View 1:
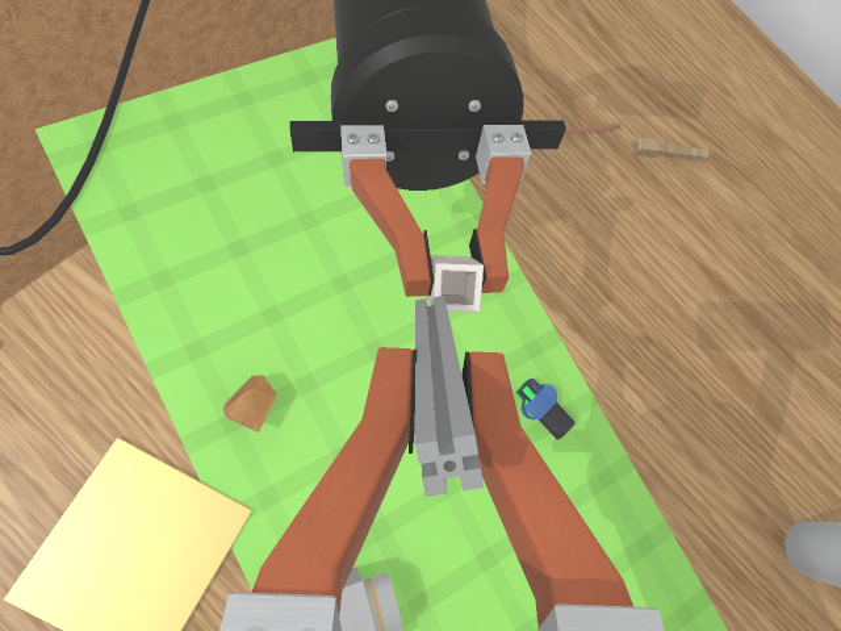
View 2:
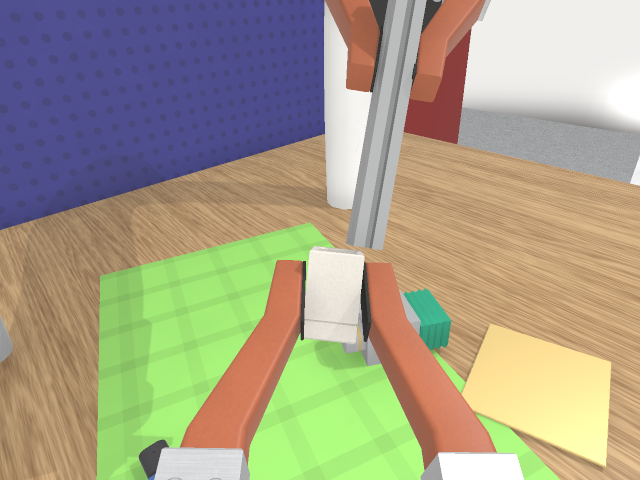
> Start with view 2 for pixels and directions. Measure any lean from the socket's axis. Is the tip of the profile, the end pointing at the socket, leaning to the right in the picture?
No
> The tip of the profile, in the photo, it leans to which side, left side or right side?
left
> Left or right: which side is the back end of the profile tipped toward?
Right
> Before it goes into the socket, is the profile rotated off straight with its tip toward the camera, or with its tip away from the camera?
It's rotated with its tip toward the camera.
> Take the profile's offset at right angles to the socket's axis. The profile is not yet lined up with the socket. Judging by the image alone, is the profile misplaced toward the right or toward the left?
Toward the right
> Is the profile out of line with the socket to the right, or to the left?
right
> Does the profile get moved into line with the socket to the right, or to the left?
left
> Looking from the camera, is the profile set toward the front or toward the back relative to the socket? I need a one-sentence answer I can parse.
It is set toward the back.
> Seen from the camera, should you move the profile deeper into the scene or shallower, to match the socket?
Shallower
